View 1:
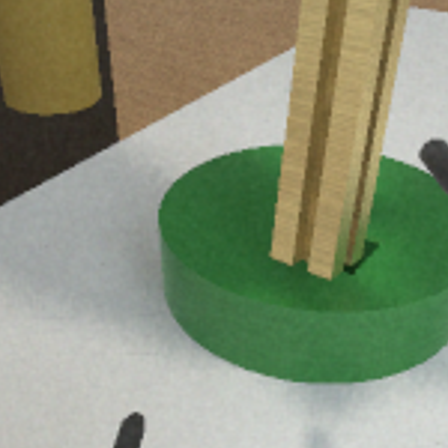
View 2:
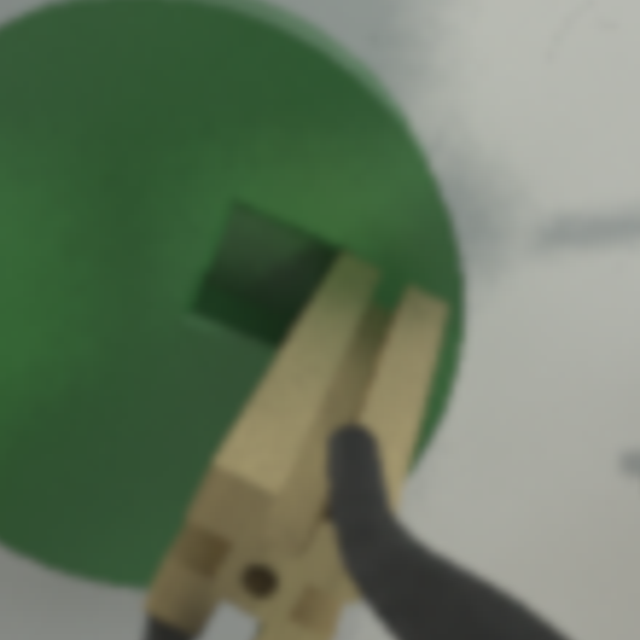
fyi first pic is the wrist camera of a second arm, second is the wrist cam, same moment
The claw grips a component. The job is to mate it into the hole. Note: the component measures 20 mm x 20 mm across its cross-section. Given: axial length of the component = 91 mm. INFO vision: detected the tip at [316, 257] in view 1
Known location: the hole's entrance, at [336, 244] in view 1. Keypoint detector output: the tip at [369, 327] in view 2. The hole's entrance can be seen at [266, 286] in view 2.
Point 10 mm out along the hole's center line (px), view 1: [339, 218]
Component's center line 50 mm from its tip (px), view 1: [343, 86]
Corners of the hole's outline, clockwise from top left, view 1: [291, 248], [323, 220], [380, 240], [351, 271]
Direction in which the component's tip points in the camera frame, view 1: [-0.11, 0.90, 0.42]
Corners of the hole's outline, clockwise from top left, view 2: [234, 207], [346, 256], [296, 360], [187, 315]
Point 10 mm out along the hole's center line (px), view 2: [264, 304]
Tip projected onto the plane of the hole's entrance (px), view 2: [367, 315]
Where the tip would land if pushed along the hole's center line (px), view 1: [315, 274]
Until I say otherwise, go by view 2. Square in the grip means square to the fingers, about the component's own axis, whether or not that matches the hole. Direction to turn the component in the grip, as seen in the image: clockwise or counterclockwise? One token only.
clockwise
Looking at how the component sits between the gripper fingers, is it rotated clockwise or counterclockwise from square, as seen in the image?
Counterclockwise
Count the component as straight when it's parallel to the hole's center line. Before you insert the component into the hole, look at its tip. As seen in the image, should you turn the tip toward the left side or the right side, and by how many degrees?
The left side, 10 degrees
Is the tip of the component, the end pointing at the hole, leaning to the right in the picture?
Yes
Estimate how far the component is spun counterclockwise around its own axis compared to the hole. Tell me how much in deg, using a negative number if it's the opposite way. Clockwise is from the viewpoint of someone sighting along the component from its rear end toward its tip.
-1
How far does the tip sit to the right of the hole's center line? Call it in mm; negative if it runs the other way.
17.8
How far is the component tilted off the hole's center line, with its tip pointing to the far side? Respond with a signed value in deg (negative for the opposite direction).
3
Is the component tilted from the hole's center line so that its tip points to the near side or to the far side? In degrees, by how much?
Far side, 3 deg
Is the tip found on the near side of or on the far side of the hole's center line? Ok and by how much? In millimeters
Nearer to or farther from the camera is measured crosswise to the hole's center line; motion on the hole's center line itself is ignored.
Far side, 5.9 mm
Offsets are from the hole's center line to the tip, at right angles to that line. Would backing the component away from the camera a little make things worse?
Yes
